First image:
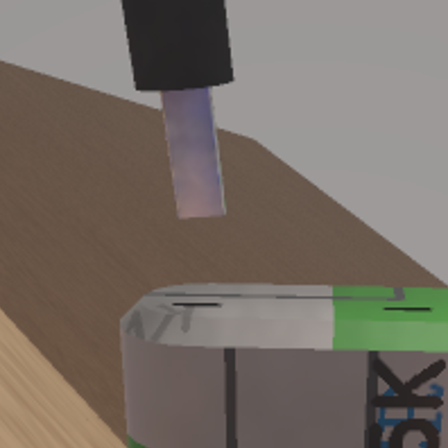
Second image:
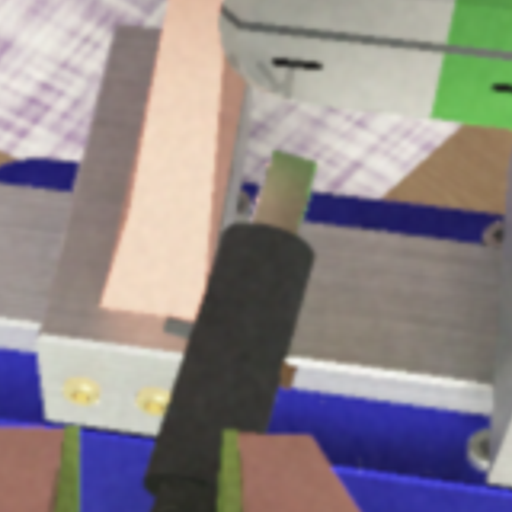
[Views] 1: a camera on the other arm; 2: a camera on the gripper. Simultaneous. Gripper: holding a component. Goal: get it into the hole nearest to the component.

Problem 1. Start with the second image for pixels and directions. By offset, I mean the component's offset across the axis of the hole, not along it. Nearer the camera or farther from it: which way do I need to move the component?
Nearer the camera.
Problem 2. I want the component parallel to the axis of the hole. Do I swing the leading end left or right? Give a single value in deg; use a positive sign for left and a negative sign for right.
6
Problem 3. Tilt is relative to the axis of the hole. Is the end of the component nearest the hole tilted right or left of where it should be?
right
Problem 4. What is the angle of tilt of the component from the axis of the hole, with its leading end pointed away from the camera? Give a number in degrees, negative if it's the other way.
-4
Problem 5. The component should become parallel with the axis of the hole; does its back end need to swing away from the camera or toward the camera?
Toward
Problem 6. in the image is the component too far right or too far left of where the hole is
too far right
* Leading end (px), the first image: [202, 216]
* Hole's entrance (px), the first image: [197, 304]
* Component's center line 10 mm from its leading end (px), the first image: [181, 64]
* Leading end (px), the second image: [295, 157]
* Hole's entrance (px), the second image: [296, 64]
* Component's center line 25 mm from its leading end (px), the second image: [212, 433]
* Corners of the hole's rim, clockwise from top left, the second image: [271, 56], [323, 62], [321, 71], [270, 65]
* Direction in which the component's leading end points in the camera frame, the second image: [0.27, -0.81, 0.51]
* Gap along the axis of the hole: 7 mm
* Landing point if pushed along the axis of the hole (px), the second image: [305, 93]
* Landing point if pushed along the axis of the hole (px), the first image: [205, 314]
